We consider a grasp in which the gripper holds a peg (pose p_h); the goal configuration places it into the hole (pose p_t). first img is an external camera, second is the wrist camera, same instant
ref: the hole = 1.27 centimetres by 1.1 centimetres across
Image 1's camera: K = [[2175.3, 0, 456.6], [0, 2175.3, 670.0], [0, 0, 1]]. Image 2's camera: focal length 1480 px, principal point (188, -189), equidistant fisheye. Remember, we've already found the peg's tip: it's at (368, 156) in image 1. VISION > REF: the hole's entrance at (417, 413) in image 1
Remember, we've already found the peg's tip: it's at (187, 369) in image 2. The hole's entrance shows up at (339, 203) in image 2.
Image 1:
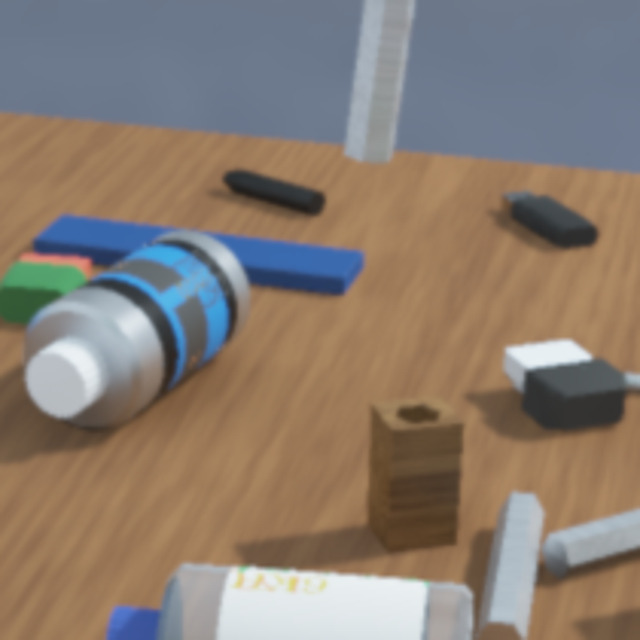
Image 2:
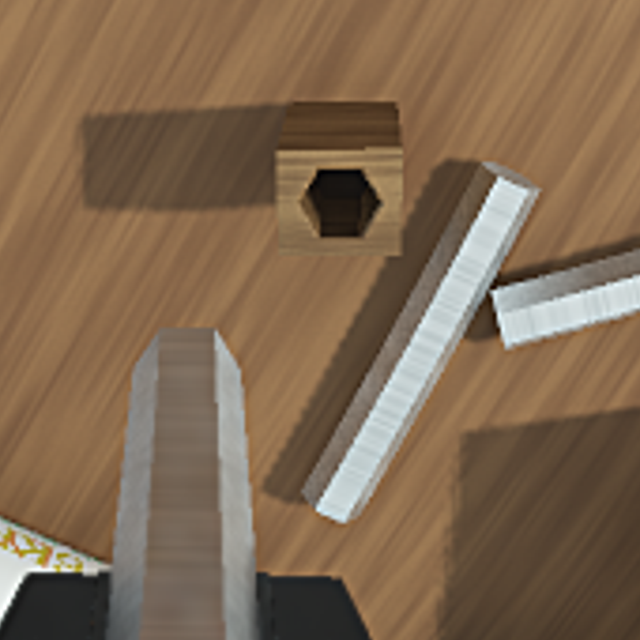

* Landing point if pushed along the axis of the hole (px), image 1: (359, 419)
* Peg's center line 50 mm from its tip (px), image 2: (183, 598)
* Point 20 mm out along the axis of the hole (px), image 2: (337, 242)
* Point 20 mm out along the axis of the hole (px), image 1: (420, 339)
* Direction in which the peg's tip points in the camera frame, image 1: [-0.16, 0.87, 0.46]
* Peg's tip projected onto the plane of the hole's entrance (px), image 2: (238, 203)
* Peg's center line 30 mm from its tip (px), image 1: (386, 28)

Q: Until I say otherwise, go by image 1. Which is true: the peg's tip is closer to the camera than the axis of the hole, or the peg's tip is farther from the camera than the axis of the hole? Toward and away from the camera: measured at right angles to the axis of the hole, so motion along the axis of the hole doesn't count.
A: Closer

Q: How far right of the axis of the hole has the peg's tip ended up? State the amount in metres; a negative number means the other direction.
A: -0.0146

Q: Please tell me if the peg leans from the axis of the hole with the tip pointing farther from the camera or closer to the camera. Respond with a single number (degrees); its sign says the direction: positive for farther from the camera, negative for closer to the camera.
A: -2.5

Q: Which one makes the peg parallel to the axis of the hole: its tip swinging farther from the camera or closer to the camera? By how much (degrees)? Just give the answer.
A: Farther, 2.5°
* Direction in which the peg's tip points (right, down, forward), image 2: [0.01, -0.01, 1.00]

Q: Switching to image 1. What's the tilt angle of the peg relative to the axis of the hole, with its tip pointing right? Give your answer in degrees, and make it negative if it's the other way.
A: -6.0

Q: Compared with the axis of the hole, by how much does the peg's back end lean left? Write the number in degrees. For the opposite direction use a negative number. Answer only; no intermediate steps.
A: -6.0

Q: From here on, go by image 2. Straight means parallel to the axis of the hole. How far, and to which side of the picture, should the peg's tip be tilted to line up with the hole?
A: 6.3° to the right

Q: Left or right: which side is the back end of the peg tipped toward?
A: Right

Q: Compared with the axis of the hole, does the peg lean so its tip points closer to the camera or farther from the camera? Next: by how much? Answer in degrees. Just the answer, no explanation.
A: Farther, 1.5°

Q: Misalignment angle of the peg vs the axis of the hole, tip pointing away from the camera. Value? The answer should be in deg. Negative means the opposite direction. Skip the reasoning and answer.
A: 1.5
